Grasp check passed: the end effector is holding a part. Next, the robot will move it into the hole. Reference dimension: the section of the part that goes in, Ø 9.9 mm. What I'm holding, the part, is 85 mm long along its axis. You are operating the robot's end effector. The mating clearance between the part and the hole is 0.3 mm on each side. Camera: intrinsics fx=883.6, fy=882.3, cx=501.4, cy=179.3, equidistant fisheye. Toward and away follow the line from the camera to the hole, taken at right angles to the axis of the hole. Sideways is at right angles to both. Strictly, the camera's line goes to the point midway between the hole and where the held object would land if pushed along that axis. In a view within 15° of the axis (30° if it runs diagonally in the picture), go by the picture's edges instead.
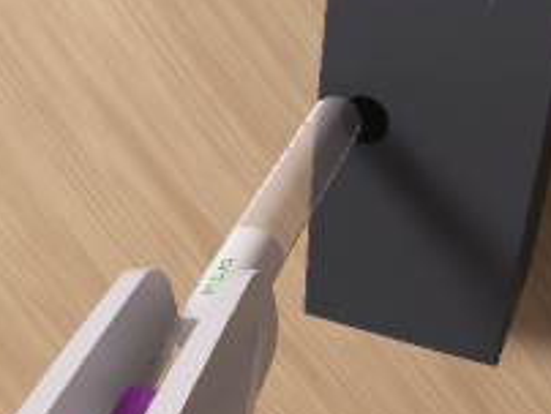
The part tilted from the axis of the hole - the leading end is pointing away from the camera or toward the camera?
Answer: toward
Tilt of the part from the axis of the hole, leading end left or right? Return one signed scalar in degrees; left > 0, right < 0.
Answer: 7
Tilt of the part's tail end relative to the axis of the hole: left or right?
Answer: right
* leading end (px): (339,115)
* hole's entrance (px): (364,120)
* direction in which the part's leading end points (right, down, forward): [0.18, -0.57, 0.80]
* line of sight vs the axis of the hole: 31°
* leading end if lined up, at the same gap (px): (359,126)
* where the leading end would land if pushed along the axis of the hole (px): (344,110)
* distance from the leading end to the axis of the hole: 4 mm
